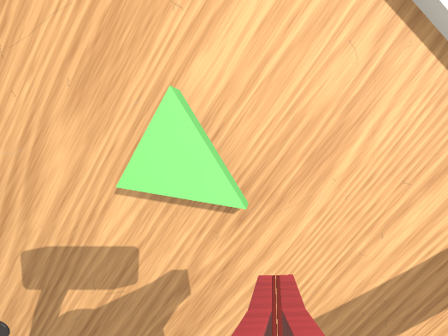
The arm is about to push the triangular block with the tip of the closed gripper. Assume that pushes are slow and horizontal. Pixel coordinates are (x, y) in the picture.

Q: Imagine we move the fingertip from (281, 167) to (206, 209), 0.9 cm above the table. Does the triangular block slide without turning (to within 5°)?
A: No.
